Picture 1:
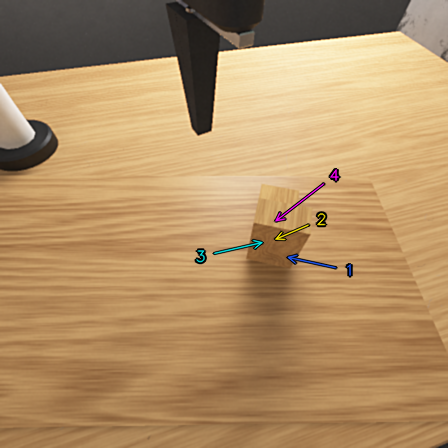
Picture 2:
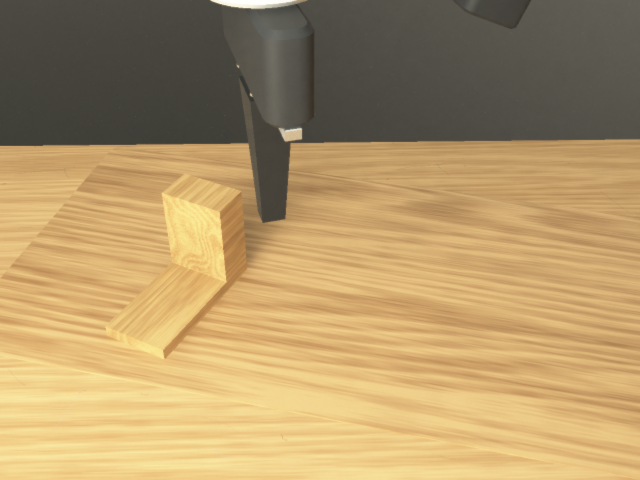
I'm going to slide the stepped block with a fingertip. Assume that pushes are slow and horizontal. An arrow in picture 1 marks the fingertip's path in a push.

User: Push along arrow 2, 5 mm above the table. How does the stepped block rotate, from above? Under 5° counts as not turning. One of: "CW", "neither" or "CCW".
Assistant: CCW
